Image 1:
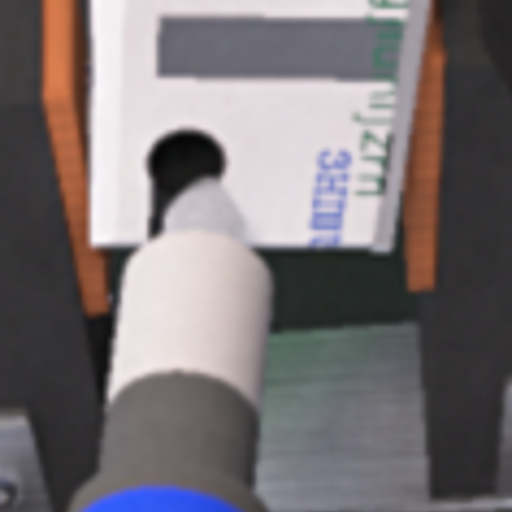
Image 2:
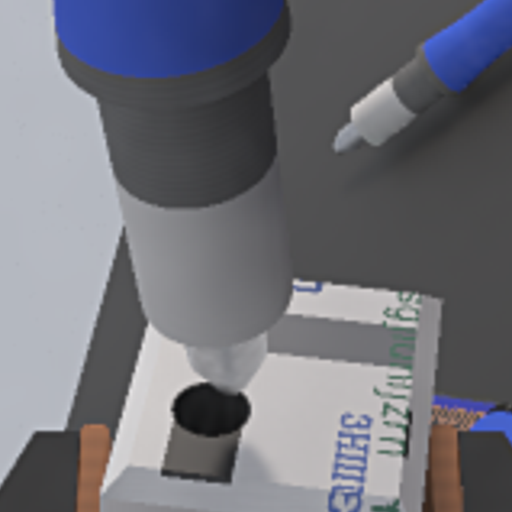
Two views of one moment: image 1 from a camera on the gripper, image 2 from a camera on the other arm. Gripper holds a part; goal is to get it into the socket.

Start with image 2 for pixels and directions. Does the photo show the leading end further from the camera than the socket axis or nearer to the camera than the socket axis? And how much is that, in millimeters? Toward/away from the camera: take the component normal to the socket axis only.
nearer, 0.3 mm
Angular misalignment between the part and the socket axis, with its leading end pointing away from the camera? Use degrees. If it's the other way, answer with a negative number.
6.2
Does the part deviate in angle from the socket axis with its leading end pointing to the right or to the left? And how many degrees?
right, 7.4 deg
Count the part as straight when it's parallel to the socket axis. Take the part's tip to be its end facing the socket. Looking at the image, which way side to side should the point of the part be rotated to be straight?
Left
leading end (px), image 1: [208, 191]
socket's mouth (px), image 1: [186, 163]
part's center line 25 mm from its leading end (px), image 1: [177, 478]
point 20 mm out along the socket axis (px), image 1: [197, 358]
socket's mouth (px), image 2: [211, 408]
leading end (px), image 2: [232, 380]
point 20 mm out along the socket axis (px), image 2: [214, 171]
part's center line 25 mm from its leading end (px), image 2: [183, 91]
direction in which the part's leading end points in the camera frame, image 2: [0.09, 0.61, 0.78]
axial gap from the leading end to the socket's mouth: 2.9 mm
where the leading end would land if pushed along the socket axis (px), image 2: [231, 411]
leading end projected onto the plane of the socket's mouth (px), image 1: [207, 164]
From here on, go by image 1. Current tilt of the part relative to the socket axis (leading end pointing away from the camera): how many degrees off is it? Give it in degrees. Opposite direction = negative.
-6.4
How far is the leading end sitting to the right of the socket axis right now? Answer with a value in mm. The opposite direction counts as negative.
1.4
